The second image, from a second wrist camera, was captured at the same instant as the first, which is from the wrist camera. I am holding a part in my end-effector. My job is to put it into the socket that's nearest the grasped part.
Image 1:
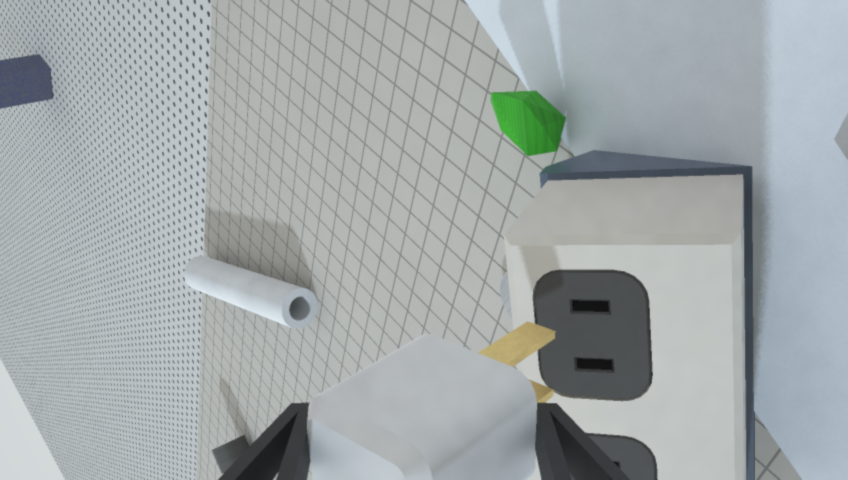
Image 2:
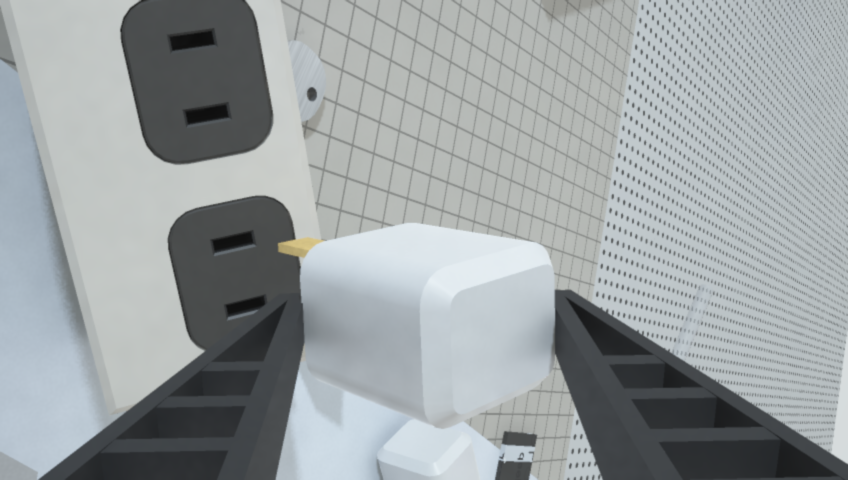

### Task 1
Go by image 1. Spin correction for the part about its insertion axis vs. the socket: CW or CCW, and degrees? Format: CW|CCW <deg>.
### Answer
CCW 7
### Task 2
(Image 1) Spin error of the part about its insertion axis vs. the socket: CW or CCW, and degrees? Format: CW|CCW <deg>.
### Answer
CW 7
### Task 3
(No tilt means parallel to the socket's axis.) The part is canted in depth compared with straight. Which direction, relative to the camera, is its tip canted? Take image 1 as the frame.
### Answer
Toward the camera
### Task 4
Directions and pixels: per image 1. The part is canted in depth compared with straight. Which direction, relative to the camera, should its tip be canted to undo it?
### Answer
Away from the camera
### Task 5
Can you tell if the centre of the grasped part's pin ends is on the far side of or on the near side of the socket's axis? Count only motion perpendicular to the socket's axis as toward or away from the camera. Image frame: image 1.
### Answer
Far side
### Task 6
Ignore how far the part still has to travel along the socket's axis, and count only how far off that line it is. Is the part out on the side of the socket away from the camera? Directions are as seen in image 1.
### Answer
Yes
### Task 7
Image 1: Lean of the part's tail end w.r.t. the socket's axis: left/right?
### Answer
Left
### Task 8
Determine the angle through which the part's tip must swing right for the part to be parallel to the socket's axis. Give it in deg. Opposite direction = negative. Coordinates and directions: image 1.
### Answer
-20
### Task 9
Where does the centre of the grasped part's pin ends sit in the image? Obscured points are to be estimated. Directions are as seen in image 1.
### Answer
(541, 358)
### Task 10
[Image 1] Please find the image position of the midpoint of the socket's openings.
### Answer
(592, 336)
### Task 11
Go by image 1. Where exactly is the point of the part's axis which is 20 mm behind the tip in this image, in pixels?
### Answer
(476, 403)
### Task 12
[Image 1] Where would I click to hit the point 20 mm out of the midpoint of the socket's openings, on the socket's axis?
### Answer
(573, 384)
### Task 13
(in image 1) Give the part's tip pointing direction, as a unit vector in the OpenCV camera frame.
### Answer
[0.67, -0.31, 0.68]
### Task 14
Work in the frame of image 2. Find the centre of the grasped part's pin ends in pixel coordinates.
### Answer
(294, 279)
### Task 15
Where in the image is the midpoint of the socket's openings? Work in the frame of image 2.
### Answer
(240, 275)
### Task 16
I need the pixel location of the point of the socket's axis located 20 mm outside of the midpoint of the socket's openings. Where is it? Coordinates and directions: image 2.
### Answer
(262, 308)
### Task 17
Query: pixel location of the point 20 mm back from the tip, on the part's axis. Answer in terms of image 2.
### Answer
(367, 298)
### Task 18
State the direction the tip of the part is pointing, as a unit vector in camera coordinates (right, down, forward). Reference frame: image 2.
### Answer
[-0.69, -0.13, 0.71]
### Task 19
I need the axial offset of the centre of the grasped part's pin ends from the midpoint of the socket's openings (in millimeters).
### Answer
10 mm
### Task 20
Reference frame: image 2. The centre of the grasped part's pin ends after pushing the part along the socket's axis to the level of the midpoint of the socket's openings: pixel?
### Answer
(282, 264)
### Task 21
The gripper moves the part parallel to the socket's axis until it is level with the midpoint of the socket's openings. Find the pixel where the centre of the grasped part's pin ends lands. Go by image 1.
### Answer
(552, 335)
